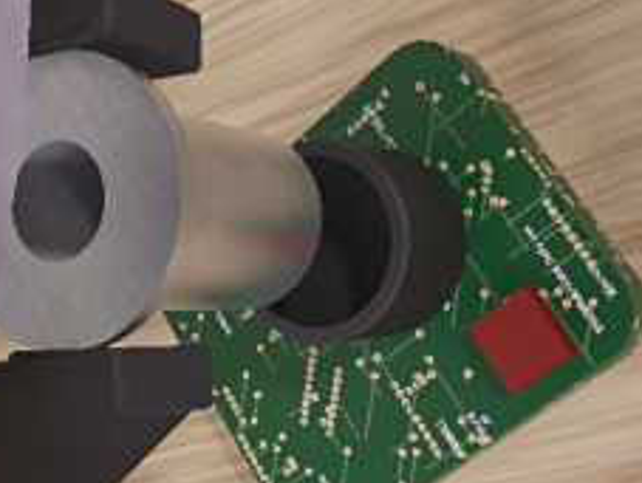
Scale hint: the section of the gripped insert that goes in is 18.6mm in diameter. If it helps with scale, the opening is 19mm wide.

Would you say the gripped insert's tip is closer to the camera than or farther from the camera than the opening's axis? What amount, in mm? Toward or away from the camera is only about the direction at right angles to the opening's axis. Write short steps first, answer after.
Tip at x=242, y=220, opening at x=313, y=241
Gap along the axis ≈ 9.1 mm
Pushed straight in, it lands at x=287, y=222
Its miss has a component of 26.2 px farther from the camera
Scale that way ≈ 7.78 px/mm
Offset = 26.2 / 7.78 = 3.4 mm
=> farther, 3.4 mm

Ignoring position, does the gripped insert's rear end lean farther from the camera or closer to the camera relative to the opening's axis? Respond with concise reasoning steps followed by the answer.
If it were straight, the gripped insert would be seen about 34° from end-on
It's seen about 32° from end-on
Its rear end leans 34 - 32 = 2° closer to the camera, so its tip points farther from the camera
=> closer

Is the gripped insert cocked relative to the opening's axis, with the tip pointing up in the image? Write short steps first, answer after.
Tip at x=242, y=220
20 mm back along its center line: x=124, y=208
If it were straight, that would be at x=118, y=214
The difference has a component of 6.8 px up in the image
At about 11.15 px/mm, that's 6.8 / 11.15 = 0.6 mm
Its rear end leans asin(0.6 / 20) = 2° that way, so its tip points down in the image
=> no

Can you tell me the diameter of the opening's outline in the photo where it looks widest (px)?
172 px

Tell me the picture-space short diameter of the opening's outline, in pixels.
149 px

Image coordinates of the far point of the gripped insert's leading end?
x=170, y=218

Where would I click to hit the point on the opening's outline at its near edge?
x=391, y=244

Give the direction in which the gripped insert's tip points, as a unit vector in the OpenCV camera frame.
[0.53, 0.03, 0.85]

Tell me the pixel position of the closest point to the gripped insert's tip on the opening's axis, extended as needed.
x=268, y=241
